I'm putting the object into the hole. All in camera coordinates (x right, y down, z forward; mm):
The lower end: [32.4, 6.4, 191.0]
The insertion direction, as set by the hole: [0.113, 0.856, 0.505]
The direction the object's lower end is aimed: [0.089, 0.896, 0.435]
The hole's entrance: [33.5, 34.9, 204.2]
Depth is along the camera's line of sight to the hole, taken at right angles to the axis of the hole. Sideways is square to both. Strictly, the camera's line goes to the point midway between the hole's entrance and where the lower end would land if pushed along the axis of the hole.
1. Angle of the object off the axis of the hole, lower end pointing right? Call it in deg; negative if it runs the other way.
-1
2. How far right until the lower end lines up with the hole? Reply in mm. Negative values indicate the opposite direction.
-2
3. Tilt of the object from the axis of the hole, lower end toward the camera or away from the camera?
Toward
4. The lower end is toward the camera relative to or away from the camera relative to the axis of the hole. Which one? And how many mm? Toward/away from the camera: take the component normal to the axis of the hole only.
Away, 3 mm
